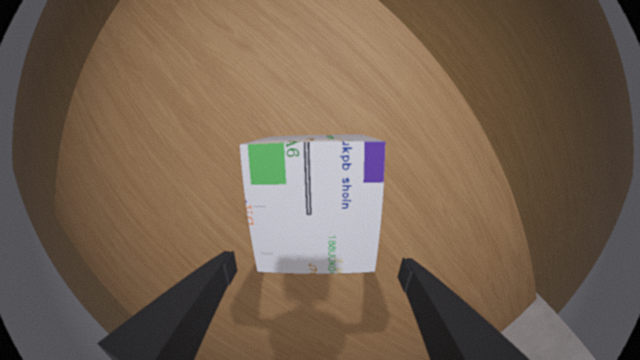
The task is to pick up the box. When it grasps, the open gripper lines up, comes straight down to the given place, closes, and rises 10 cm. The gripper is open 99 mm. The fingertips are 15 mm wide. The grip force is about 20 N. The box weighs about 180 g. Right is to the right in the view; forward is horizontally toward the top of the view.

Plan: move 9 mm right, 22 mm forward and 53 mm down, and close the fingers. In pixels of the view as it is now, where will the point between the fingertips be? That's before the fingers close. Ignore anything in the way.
(331, 200)

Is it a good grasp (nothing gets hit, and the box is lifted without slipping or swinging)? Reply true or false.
false

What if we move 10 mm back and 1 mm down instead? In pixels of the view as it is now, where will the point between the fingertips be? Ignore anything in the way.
(317, 279)

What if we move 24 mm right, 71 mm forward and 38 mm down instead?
(355, 137)

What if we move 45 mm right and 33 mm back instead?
(384, 302)

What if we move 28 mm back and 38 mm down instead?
(319, 266)

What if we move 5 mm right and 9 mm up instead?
(326, 278)

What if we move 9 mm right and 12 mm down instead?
(333, 257)

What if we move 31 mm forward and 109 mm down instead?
(320, 172)

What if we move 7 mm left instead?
(306, 268)
